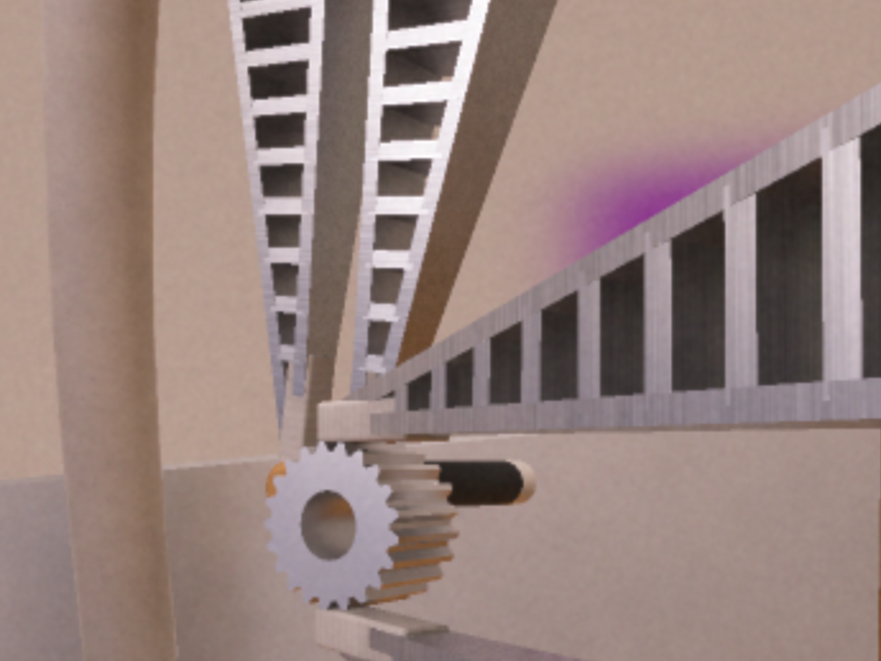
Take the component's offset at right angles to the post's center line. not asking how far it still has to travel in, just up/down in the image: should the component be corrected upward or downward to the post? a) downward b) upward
b
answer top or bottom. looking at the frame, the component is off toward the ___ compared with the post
bottom
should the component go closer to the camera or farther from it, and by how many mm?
farther from the camera, 28 mm
